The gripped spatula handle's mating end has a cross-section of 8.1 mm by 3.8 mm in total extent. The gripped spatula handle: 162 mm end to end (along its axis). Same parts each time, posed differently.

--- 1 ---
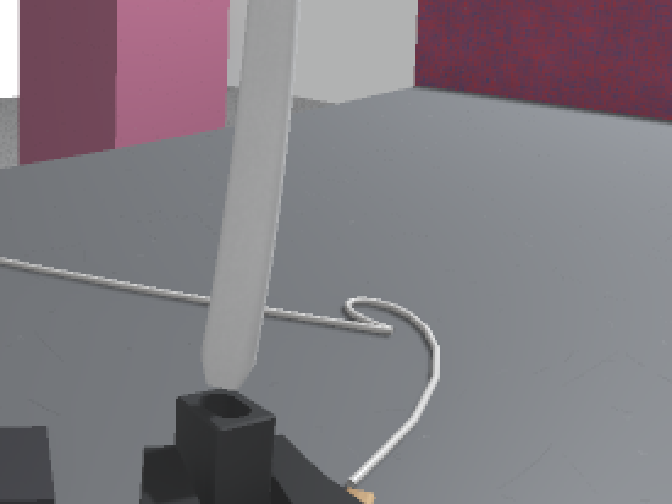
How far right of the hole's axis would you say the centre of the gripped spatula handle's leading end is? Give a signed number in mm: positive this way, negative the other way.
0
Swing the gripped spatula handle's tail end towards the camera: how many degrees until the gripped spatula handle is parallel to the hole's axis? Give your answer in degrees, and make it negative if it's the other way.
+9
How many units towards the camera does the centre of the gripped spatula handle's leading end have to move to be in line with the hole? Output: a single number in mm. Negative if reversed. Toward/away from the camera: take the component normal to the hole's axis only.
0
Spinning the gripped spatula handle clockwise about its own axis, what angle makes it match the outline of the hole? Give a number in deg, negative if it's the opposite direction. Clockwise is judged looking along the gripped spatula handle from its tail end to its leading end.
+33

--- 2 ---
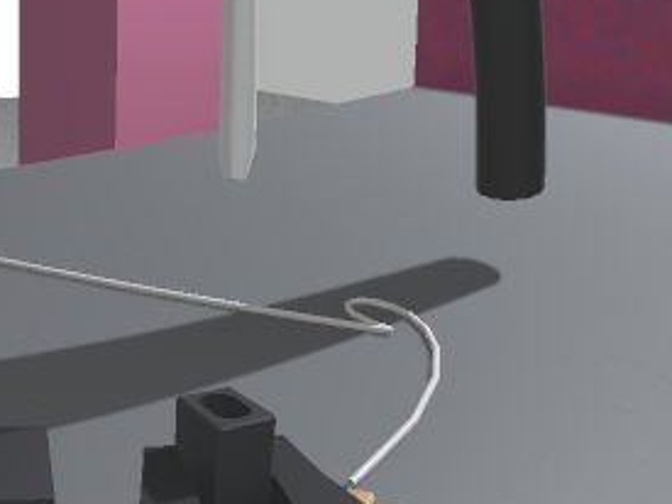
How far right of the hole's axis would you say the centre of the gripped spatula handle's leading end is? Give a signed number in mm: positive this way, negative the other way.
+1
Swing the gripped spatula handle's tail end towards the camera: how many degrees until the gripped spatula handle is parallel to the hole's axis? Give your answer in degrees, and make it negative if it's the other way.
+6
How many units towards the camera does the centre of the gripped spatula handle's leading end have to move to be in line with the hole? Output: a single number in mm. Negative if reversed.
+3
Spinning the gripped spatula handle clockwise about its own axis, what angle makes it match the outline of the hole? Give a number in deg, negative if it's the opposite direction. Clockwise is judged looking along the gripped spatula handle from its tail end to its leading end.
-12

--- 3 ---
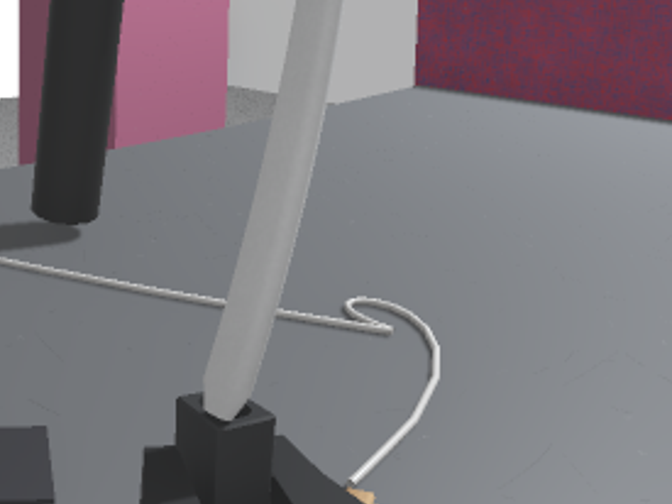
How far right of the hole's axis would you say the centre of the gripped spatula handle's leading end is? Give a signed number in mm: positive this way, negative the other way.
-1
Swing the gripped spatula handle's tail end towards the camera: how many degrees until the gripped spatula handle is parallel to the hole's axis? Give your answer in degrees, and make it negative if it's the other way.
+8
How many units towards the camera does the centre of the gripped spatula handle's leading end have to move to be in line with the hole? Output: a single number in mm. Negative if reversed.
-4
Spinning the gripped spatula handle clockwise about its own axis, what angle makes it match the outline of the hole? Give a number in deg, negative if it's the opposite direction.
+10

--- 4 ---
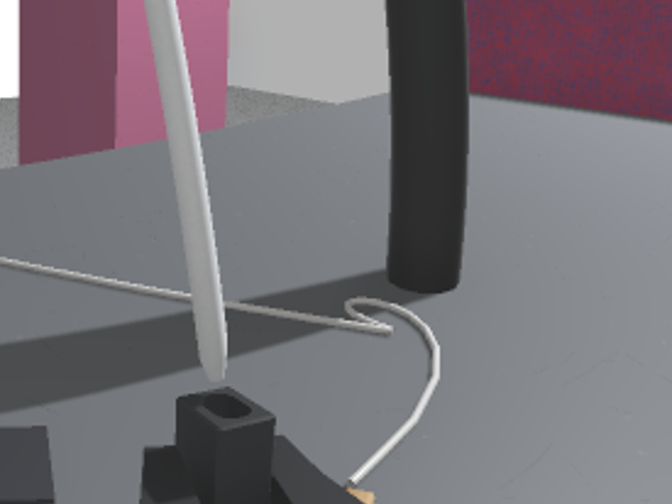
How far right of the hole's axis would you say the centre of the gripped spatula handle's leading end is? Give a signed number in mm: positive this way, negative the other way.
-1
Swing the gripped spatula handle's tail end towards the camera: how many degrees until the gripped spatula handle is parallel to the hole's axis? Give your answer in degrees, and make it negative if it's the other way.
-4
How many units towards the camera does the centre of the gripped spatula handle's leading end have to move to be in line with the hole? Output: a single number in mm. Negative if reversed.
+4
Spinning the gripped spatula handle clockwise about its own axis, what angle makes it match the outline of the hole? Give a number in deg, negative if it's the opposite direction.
-31

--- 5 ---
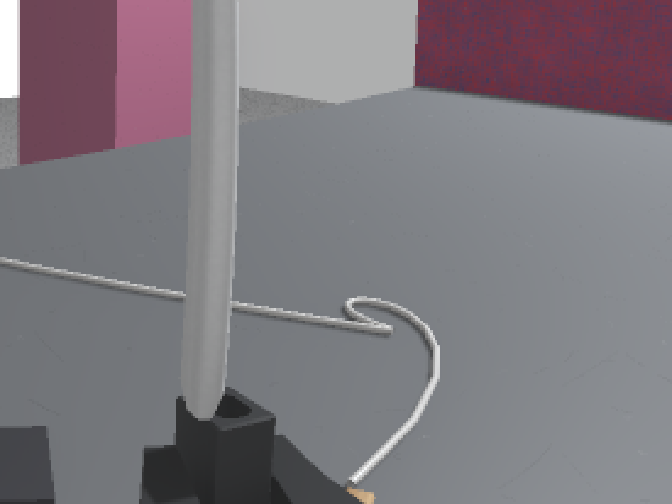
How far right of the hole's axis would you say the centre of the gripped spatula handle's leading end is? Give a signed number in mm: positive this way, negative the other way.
-3
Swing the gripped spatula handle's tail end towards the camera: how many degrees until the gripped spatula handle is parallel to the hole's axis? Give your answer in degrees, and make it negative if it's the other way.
-3
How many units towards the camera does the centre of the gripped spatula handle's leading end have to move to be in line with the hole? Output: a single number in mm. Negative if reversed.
-8
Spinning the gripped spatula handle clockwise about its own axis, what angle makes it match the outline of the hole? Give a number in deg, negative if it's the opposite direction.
-2

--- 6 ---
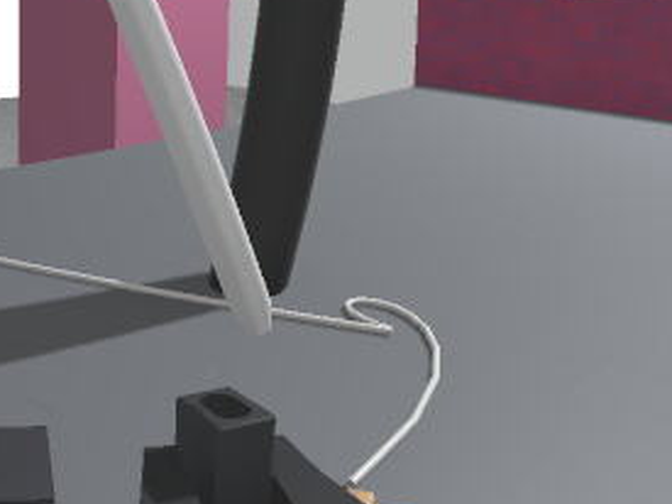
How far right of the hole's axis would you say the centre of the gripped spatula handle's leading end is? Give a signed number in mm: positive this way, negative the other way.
+4
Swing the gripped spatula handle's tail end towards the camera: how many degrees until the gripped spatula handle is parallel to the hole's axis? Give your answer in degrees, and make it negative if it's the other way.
-12
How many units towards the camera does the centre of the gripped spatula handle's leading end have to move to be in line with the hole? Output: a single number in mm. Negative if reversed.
+4
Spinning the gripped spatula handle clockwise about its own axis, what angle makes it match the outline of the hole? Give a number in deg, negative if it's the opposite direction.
+3

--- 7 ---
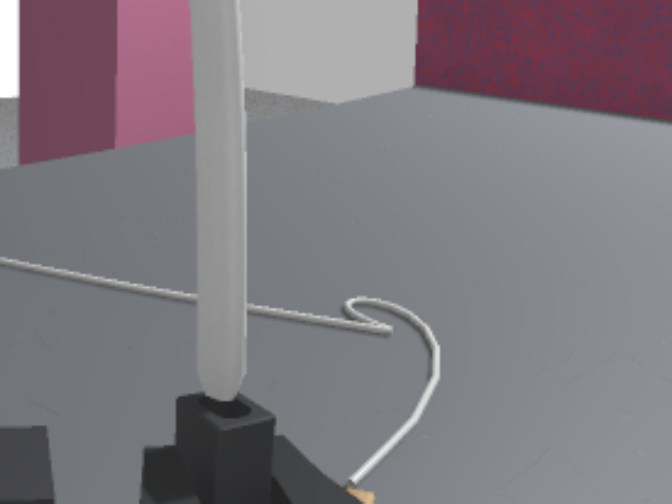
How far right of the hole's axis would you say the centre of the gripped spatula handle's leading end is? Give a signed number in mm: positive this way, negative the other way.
-1
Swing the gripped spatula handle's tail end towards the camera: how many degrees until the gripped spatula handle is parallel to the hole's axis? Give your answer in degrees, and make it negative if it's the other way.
0
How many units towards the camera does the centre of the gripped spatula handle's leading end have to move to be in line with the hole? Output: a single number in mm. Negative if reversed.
+3
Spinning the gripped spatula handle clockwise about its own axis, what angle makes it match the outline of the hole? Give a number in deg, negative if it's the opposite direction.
+18

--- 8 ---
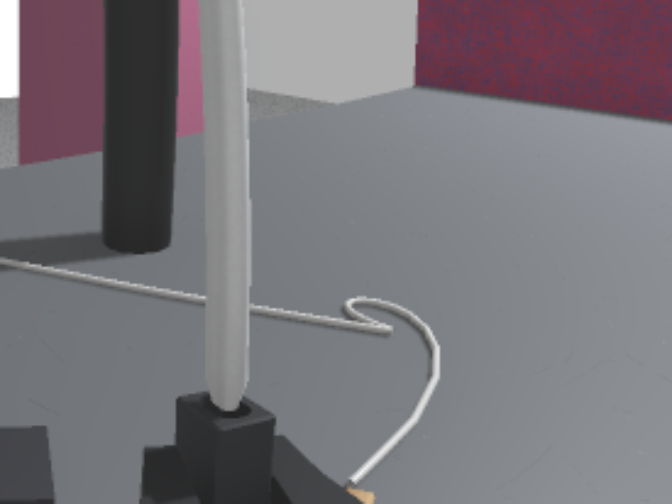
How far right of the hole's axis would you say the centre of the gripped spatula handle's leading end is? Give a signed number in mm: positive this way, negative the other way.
0
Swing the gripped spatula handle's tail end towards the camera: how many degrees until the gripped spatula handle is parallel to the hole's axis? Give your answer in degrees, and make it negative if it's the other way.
0
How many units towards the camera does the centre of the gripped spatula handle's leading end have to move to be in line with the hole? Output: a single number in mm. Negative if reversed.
0
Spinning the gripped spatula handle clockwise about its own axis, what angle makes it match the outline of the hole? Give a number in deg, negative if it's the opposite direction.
0
